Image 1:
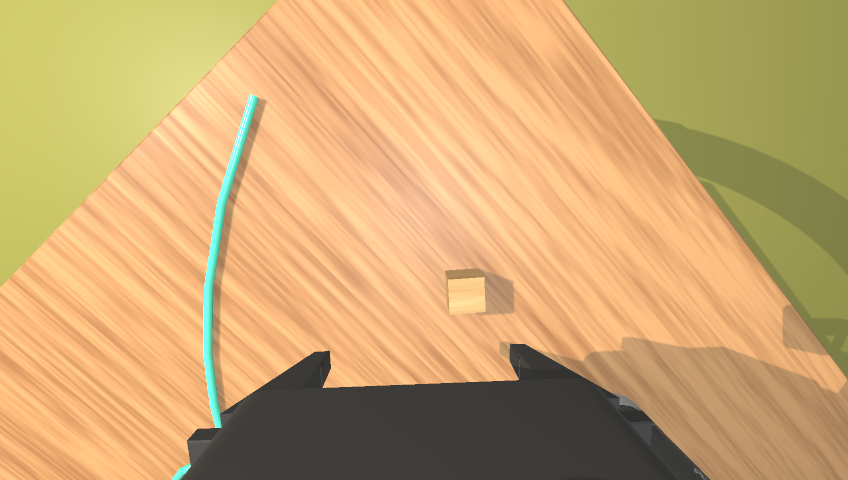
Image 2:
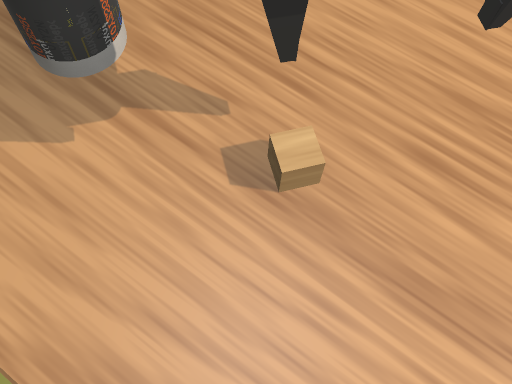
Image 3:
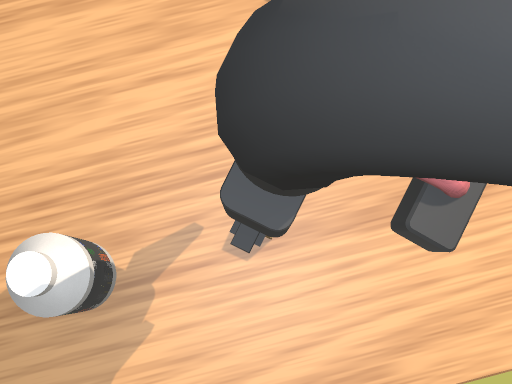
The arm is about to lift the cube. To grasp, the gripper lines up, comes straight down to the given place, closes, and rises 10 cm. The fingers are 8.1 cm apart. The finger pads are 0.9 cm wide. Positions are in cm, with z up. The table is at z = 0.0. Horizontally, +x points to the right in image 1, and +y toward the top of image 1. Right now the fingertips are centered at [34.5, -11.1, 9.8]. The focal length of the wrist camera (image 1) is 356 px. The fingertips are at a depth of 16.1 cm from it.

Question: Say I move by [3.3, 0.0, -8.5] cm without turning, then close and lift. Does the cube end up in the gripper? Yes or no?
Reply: Yes
